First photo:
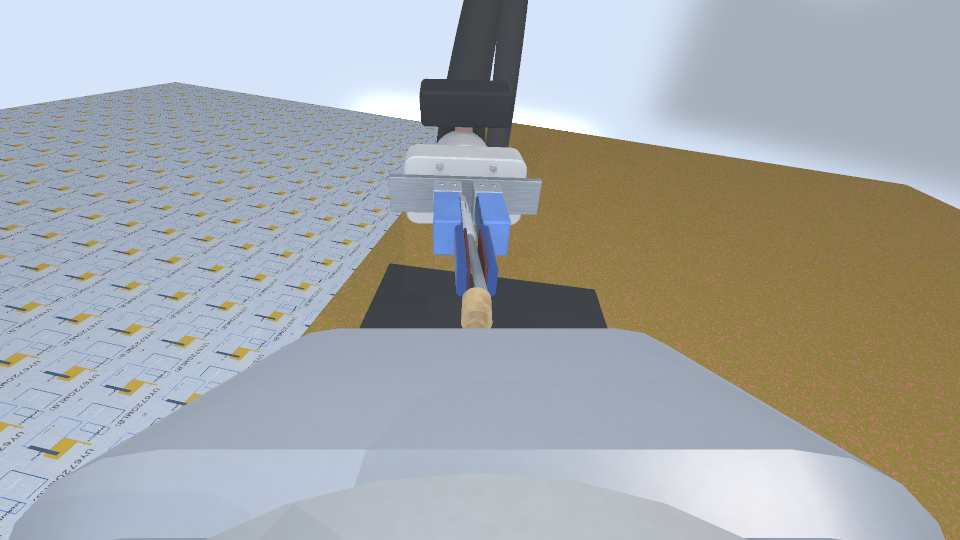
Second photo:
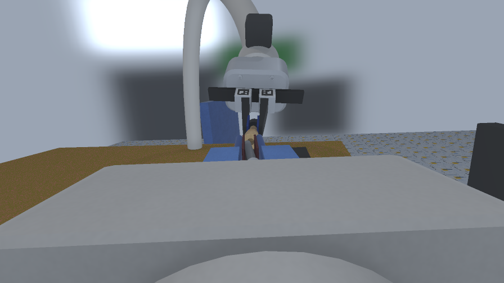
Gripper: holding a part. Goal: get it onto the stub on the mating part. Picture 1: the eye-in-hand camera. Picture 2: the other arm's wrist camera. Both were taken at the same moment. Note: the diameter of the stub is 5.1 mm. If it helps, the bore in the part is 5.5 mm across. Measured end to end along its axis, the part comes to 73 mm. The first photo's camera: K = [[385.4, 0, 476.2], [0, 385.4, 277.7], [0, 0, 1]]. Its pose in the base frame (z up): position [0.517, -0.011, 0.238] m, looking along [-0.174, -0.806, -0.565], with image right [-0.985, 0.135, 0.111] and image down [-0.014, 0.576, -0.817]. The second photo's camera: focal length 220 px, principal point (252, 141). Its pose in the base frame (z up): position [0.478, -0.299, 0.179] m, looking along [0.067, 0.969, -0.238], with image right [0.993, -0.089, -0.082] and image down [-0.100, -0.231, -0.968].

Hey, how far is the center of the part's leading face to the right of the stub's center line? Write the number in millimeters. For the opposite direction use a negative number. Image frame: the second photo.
2.9

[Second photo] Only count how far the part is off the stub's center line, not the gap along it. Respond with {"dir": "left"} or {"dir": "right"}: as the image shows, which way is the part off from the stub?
{"dir": "right"}

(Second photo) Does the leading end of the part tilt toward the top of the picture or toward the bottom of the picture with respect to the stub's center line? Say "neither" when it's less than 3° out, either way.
neither

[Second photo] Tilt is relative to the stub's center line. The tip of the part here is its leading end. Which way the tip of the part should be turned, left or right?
It should be turned to the right.
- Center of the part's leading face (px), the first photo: (476, 298)
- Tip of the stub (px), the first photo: (481, 290)
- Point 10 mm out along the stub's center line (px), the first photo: (485, 305)
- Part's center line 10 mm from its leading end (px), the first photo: (476, 313)
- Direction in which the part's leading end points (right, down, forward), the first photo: [0.00, -0.57, 0.82]
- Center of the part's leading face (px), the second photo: (250, 141)
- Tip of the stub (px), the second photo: (247, 143)
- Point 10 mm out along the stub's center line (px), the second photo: (246, 140)
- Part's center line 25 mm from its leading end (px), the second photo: (252, 134)
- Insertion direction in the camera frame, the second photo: [0.09, 0.23, -0.97]
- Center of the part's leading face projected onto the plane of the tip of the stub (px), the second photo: (251, 143)
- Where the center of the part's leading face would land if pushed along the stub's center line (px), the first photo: (475, 290)

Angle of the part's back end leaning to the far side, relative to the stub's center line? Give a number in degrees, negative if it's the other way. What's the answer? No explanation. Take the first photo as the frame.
-2
